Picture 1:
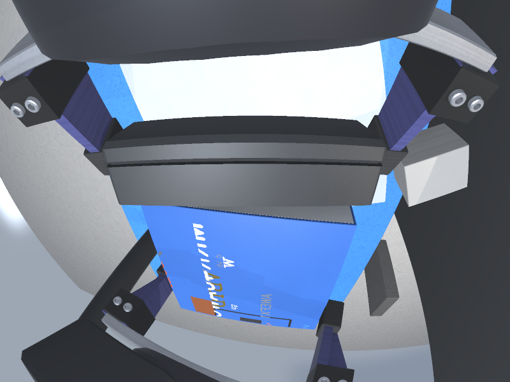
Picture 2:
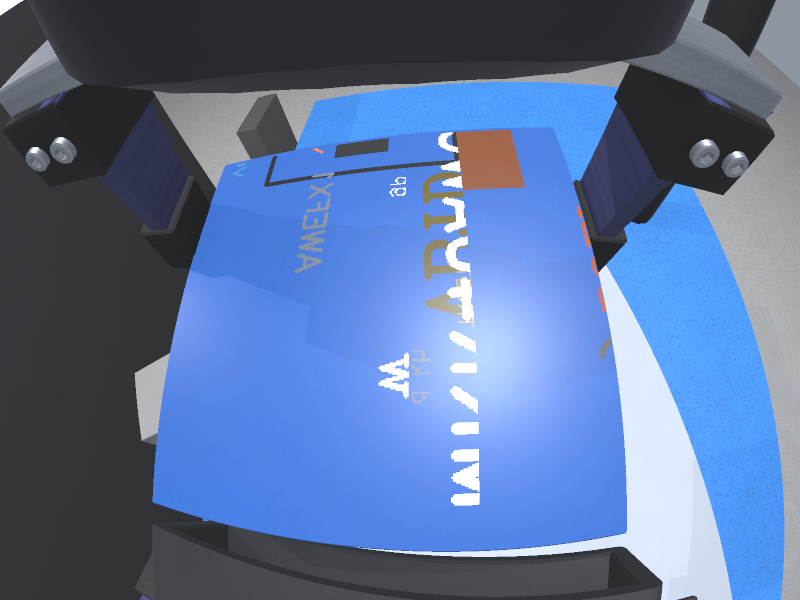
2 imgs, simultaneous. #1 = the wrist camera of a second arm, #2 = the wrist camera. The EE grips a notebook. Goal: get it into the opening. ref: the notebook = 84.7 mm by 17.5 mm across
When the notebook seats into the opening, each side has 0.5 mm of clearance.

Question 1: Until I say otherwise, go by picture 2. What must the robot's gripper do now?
Twist the notebook 10° clockwise, as seen from its rear end. Then guide it straight in.
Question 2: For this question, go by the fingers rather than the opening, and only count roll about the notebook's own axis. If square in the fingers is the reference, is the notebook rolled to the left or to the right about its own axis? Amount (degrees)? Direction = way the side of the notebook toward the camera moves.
Left, 10°
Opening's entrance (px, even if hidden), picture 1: [243, 186]
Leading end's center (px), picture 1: [243, 200]
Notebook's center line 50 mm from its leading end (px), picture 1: [246, 279]
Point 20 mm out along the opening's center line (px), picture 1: [244, 227]
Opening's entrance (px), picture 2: [368, 567]
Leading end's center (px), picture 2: [367, 536]
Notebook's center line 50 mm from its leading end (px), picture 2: [376, 280]
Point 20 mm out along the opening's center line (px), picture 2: [370, 462]
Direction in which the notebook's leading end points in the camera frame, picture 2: [-0.02, 0.91, -0.41]
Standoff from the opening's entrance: 6.1 mm
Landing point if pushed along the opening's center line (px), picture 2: [367, 567]
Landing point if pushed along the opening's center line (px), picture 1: [243, 186]
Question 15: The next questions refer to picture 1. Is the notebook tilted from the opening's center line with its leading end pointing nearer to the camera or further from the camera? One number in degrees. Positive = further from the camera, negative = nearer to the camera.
0
